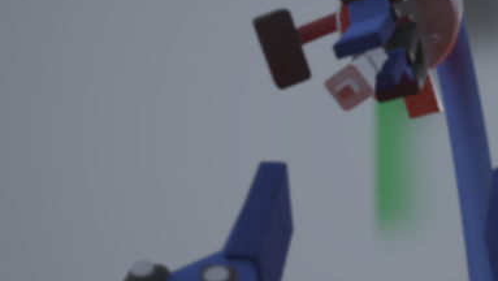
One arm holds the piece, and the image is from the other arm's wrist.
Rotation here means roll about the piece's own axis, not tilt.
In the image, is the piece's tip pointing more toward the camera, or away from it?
toward
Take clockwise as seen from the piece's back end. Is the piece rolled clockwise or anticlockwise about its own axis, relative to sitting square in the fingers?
clockwise
